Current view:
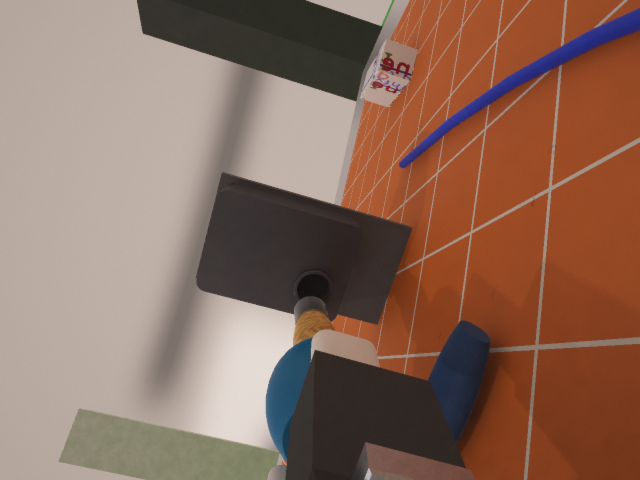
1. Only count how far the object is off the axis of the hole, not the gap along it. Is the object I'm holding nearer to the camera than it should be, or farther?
It's farther than it should be.
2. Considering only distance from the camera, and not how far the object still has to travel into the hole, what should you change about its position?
Move it closer to the camera
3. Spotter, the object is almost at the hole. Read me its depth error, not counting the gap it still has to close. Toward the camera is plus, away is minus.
-9.2 mm
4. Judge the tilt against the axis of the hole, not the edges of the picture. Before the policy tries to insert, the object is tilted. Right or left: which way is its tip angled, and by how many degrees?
Left, 3 degrees
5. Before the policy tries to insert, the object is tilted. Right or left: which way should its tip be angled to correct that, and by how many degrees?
Right, 3 degrees
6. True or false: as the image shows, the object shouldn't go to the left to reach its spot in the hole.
True
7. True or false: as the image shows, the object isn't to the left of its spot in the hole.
False
